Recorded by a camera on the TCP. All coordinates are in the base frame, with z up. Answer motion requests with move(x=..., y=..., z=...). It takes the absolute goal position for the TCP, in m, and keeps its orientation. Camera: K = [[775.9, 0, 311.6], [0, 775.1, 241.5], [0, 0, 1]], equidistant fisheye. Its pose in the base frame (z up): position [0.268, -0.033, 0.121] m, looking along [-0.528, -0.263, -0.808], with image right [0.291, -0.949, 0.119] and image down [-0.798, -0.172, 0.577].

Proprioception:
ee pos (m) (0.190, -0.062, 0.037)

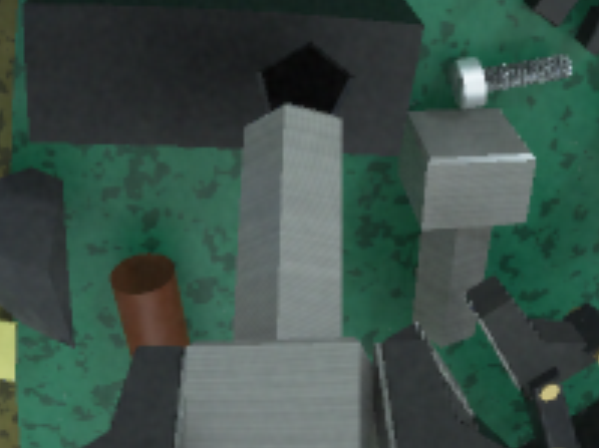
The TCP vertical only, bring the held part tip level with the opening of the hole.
move(x=0.190, y=-0.062, z=0.021)
